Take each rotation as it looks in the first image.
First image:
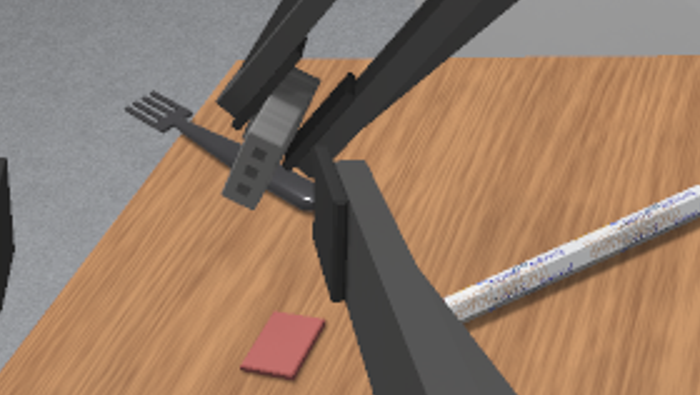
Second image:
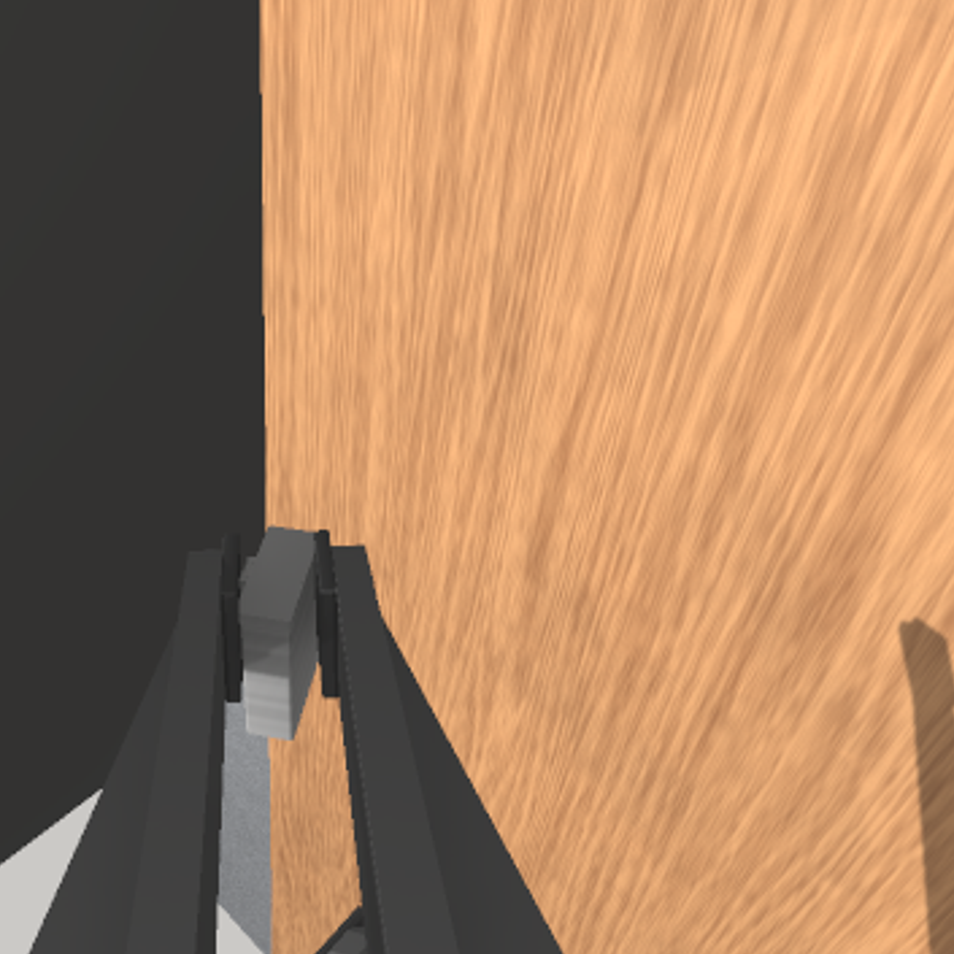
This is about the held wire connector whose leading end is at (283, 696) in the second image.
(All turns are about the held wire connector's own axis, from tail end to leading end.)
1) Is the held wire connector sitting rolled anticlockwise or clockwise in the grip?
Anticlockwise
